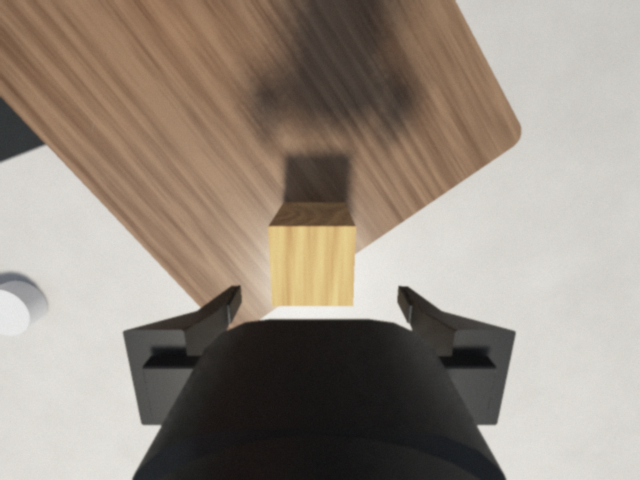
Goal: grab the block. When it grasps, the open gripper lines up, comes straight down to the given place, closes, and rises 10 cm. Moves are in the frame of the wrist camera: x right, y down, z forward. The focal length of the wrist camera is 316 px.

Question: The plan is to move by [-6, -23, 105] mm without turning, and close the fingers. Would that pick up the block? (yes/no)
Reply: yes

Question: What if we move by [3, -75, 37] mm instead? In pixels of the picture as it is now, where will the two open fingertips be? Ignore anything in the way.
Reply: [261, 163] and [387, 163]

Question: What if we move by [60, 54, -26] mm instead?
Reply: [368, 431] and [553, 431]

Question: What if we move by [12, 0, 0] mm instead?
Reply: [265, 293] and [420, 293]

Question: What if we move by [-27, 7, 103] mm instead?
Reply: [239, 281] and [334, 281]
